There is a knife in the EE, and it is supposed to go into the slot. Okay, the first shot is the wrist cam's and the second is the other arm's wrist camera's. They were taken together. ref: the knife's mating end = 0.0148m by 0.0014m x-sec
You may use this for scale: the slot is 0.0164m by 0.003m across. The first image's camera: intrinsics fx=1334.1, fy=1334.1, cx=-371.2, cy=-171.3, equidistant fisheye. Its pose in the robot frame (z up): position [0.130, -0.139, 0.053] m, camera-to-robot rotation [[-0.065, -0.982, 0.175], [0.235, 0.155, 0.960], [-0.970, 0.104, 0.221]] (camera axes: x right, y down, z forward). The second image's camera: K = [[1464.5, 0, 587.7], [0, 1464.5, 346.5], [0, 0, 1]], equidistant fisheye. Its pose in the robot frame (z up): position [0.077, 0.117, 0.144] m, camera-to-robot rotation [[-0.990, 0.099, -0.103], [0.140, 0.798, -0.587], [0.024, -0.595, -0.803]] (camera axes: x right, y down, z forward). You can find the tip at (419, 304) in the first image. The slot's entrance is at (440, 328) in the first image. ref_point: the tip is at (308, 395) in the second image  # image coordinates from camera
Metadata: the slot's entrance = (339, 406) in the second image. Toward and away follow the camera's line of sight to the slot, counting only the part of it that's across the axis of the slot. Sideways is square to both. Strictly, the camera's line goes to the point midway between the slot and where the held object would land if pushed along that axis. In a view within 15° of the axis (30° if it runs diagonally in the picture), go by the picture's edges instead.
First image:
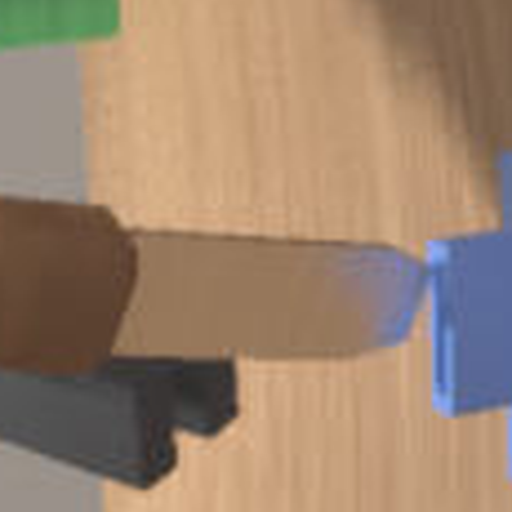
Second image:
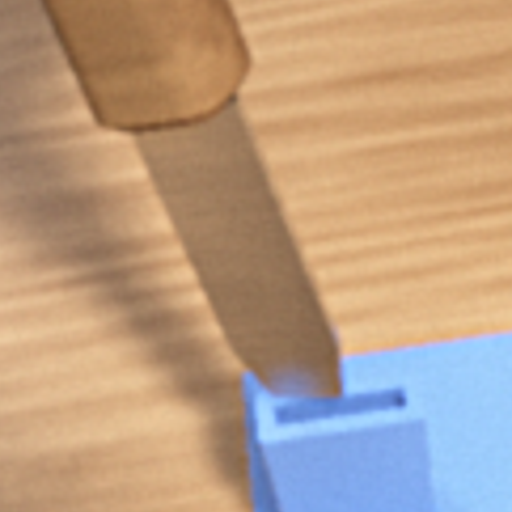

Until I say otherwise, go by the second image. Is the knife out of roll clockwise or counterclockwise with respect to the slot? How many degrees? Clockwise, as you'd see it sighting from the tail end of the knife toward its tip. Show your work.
Across its tip, its midline runs from (274, 396) to (344, 394)
Matched to the slot, that would run from (271, 406) to (346, 384)
So it's rolled about 23° clockwise
Answer: Clockwise, 23°
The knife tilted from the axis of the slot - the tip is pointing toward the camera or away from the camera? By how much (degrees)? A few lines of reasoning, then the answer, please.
Tip at (308, 395)
50 mm back along its center line: (151, 37)
If it were straight, that would be at (244, 96)
The difference has a component of 102.0 px away from the camera
At about 6.52 px/mm, that's 102.0 / 6.52 = 15.6 mm
Its tail end leans asin(15.6 / 50) = 18° that way, so its tip points toward the camera
Answer: Toward, 18°
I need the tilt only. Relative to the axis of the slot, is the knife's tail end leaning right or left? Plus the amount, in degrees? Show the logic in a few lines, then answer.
Tip at (308, 395)
50 mm back along its center line: (151, 37)
If it were straight, that would be at (244, 96)
The difference has a component of 86.2 px left
At about 9.95 px/mm, that's 86.2 / 9.95 = 8.7 mm
Its tail end leans asin(8.7 / 50) = 10° that way, so its tip points right
Answer: Left, 10°
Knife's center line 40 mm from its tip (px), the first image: (123, 292)
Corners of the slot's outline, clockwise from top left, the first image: (433, 259), (442, 261), (445, 397), (437, 393)
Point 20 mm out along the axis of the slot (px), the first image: (282, 353)
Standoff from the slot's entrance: 2.8 mm
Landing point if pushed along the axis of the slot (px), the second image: (311, 408)
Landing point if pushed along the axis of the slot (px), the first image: (440, 300)
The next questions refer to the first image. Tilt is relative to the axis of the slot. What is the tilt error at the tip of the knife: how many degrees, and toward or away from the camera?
19° away from the camera
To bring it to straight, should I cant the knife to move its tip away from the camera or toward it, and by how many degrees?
Tip toward the camera, 19°
